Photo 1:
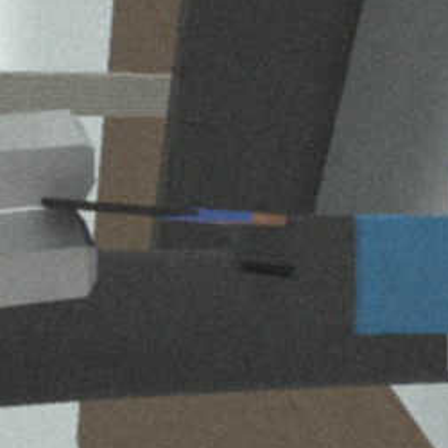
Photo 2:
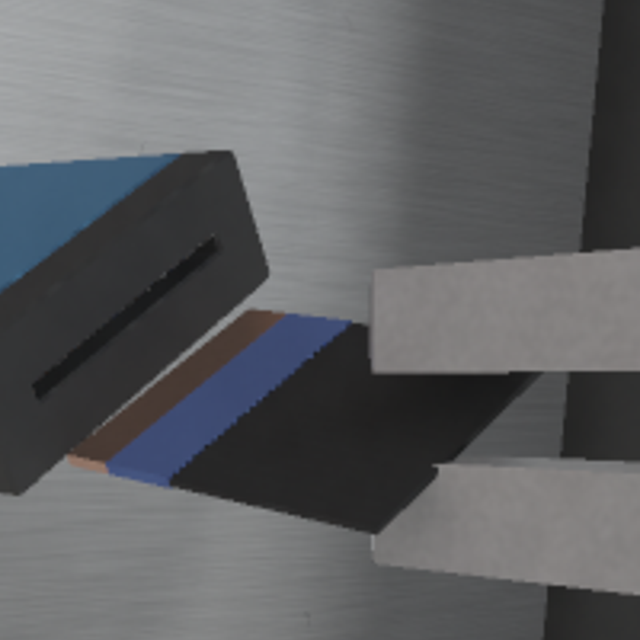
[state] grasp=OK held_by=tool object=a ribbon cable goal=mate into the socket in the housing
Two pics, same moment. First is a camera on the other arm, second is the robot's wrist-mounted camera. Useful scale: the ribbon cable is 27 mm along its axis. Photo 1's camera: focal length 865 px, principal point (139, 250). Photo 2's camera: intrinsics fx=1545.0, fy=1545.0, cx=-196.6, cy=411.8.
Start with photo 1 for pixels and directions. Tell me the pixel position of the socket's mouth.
(262, 269)

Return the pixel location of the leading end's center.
(253, 220)

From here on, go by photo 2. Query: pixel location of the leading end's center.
(163, 383)

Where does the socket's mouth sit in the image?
(132, 314)

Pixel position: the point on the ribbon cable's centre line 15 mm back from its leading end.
(321, 410)

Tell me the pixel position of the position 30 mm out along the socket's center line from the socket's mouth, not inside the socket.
(483, 325)

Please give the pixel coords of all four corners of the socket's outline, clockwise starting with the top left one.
(34, 384), (215, 235), (220, 250), (40, 400)

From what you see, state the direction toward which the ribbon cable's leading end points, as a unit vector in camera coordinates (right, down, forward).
[-0.61, -0.15, 0.78]

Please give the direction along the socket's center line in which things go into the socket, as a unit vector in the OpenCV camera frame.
[-0.61, -0.07, 0.79]

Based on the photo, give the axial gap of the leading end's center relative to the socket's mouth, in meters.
0.0014

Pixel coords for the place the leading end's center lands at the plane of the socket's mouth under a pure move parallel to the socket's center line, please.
(150, 382)

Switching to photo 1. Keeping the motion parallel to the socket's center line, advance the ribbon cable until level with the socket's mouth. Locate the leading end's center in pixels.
(264, 220)

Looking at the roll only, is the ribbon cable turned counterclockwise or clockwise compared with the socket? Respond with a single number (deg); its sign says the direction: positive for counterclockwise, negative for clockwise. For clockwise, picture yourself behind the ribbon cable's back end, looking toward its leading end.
-1

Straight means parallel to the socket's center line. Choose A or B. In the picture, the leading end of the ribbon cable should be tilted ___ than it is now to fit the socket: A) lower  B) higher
B

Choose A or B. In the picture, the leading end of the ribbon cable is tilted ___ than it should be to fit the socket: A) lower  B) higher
A

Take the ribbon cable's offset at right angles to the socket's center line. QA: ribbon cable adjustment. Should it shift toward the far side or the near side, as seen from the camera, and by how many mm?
Far side, 0.6 mm

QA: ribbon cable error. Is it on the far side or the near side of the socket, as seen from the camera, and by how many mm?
Near side, 0.6 mm

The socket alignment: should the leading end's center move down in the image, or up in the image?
Down

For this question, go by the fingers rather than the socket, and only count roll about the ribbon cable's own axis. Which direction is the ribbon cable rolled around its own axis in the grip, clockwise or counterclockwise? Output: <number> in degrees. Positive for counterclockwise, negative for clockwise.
29

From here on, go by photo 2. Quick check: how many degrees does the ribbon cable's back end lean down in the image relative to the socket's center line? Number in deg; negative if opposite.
4

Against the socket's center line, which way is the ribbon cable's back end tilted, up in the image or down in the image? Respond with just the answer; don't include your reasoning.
Down
